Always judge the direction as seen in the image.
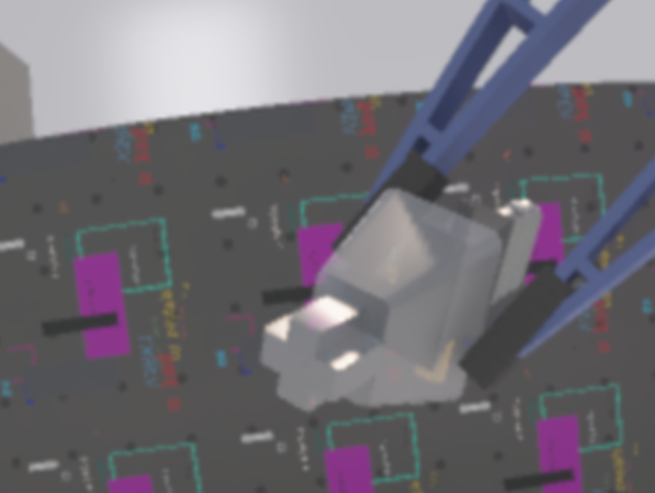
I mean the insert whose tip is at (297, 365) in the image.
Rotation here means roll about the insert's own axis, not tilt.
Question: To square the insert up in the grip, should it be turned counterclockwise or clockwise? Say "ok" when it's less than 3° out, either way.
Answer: clockwise

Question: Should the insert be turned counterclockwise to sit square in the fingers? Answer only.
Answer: no
